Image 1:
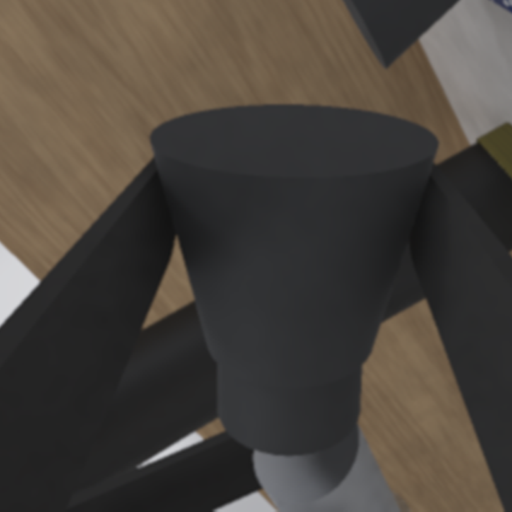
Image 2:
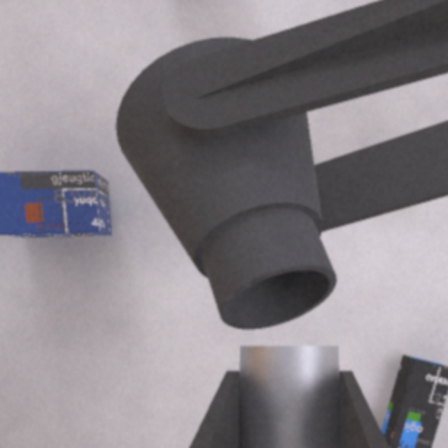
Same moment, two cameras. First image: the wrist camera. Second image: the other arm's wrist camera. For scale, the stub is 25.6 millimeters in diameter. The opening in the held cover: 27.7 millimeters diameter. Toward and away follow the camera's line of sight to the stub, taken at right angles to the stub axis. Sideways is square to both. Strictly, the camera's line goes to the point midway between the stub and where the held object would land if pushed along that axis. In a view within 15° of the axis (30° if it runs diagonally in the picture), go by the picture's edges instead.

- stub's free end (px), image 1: [305, 444]
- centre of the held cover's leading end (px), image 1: [289, 404]
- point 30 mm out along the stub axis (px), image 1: [260, 365]
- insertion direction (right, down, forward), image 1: [0.31, 0.81, 0.50]
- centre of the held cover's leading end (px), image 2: [279, 300]
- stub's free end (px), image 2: [289, 346]
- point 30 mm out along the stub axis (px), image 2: [289, 231]
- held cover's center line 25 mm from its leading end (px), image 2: [251, 223]
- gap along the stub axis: 11.9 mm
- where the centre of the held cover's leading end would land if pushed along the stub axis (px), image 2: [279, 346]
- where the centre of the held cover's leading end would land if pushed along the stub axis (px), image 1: [305, 433]
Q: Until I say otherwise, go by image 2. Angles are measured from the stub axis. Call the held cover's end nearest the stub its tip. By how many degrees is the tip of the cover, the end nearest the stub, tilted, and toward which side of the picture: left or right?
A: 19° to the right
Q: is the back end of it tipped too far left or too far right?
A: left
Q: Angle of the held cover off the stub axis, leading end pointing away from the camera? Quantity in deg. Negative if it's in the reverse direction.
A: -21
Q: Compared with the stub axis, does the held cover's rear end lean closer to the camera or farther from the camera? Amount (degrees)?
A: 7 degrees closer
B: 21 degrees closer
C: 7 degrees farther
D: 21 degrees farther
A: D
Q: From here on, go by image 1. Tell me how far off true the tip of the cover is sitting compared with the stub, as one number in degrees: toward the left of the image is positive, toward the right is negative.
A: 26°
